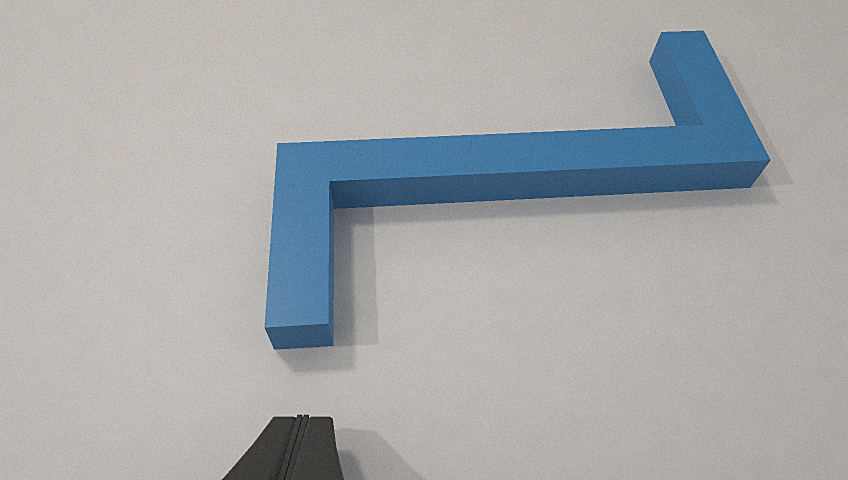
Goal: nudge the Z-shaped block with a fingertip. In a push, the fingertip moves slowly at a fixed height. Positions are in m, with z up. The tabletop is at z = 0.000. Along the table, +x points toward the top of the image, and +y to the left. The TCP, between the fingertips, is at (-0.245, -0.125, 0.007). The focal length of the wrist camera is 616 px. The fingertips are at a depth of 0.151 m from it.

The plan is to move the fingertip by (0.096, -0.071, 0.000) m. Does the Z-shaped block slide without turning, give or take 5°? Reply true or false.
true

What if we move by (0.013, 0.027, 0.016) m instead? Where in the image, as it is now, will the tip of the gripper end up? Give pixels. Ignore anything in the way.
(186, 354)

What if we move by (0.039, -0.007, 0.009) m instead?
(343, 274)
